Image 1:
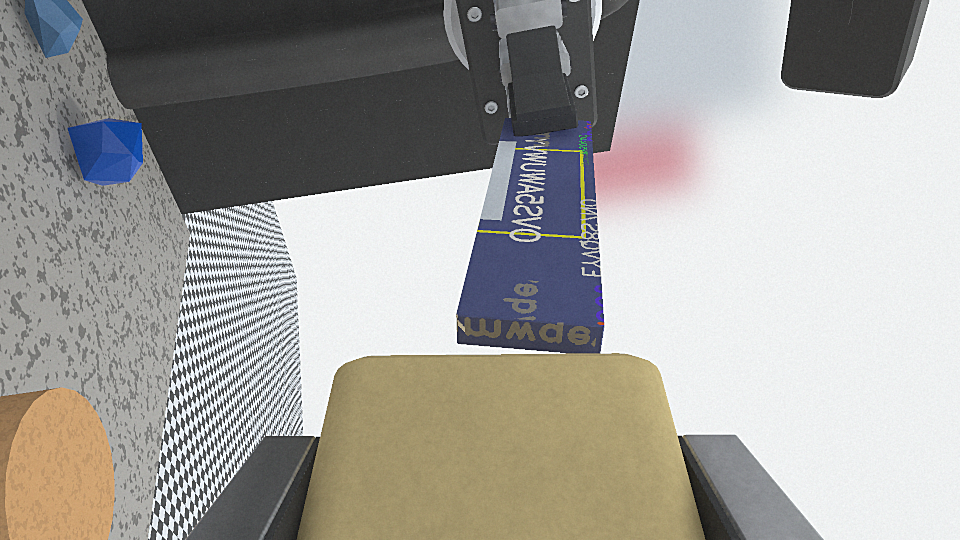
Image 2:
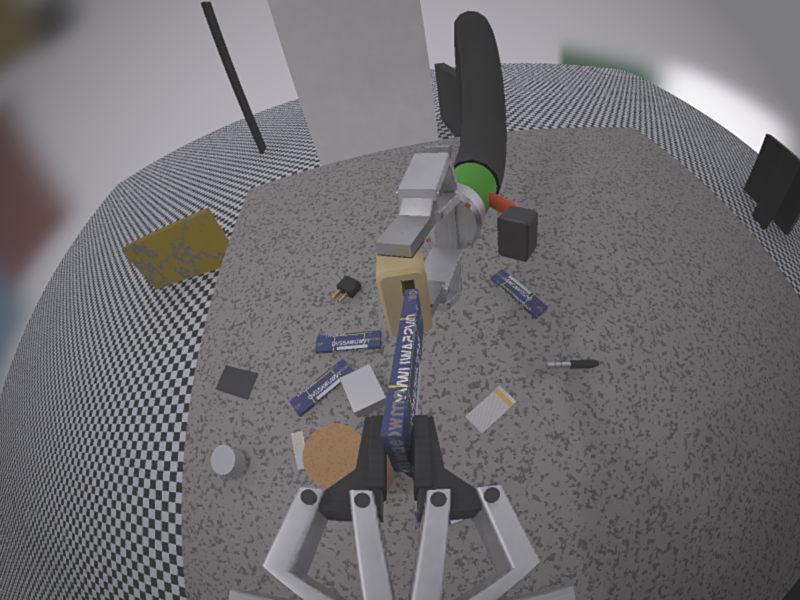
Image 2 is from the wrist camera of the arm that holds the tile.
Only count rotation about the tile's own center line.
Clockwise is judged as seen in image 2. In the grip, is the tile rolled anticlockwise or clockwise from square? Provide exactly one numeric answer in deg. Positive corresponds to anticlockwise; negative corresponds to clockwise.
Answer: +9
